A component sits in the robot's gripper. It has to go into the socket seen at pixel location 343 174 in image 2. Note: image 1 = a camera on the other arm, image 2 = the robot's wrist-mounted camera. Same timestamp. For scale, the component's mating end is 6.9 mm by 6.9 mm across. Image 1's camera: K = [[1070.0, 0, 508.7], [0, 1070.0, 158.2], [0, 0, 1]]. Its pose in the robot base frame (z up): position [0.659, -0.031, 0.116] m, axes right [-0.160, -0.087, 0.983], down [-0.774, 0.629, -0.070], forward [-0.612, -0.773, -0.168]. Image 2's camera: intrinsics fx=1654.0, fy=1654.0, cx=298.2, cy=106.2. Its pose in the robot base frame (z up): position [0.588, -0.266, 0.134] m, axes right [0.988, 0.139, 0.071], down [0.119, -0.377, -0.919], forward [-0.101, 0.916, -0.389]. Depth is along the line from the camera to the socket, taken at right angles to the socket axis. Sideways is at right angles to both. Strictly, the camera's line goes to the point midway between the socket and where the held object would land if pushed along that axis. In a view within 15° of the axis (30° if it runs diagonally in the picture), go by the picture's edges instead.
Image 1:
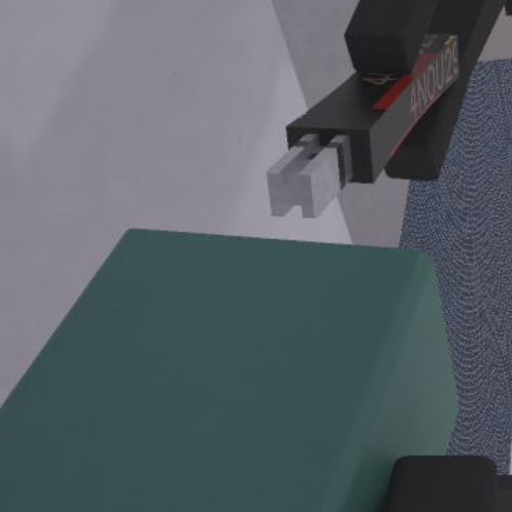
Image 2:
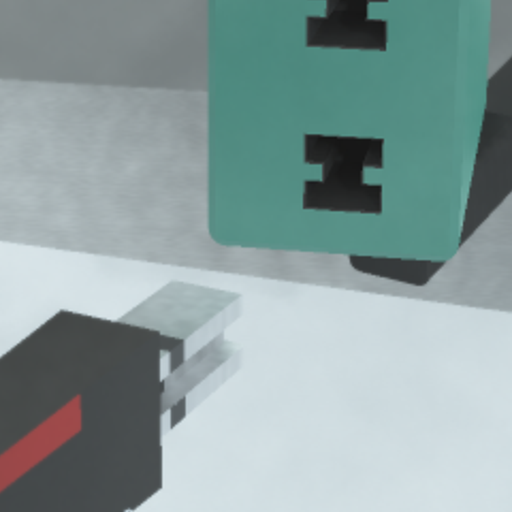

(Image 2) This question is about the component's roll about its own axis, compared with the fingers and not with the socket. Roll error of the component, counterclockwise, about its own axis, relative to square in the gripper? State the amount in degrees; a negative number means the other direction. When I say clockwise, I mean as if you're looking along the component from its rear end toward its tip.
1

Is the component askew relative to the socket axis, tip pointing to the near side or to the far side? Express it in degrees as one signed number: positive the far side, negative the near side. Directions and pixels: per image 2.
-8

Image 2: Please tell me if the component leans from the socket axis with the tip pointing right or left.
Right

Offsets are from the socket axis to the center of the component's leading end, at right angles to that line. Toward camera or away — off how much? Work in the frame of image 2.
7.4 mm away from the camera.

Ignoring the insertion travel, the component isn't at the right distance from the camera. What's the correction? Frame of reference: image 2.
Bring it closer to the camera.

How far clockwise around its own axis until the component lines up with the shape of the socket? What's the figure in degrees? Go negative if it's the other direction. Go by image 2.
0
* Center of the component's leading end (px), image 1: x=290, y=196
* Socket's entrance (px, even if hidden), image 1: x=226, y=305
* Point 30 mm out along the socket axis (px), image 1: x=314, y=148
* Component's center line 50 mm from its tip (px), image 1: x=393, y=89
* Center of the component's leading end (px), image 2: x=209, y=321
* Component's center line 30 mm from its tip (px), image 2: x=9, y=479
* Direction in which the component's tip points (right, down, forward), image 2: [0.43, -0.27, 0.86]
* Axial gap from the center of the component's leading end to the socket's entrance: 28.8 mm
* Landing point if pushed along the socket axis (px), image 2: x=267, y=212
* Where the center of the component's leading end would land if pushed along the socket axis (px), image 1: x=206, y=347
